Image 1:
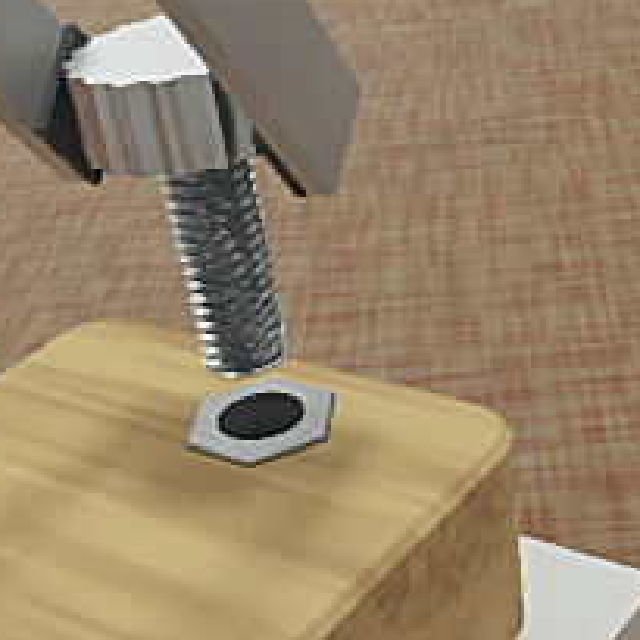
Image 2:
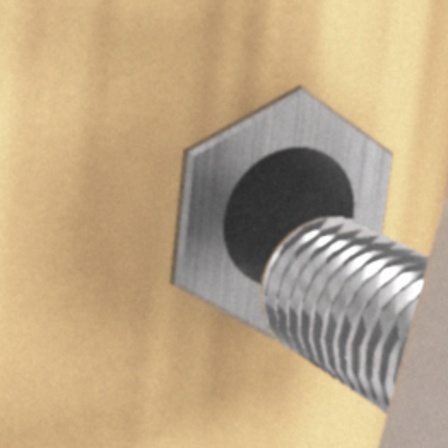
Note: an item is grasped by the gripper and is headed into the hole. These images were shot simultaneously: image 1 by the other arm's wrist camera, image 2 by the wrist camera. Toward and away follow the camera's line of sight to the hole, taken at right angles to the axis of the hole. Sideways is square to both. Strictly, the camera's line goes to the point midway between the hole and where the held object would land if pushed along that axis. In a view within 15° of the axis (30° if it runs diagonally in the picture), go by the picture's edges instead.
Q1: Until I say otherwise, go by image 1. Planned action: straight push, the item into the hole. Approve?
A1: No. Shift the item 4 mm away from the camera. Then push it straight in.
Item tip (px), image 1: (246, 359)
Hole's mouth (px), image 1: (260, 415)
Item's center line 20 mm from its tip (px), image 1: (218, 225)
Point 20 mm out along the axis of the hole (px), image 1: (236, 291)
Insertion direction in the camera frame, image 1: [0.15, 0.81, 0.57]
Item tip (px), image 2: (322, 283)
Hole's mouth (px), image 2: (290, 217)
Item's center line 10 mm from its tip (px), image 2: (386, 320)
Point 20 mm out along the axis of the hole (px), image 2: (412, 285)
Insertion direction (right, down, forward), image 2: [-0.63, -0.25, 0.73]
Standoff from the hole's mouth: 12 mm
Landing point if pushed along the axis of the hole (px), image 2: (257, 243)
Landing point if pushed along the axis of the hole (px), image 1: (260, 429)
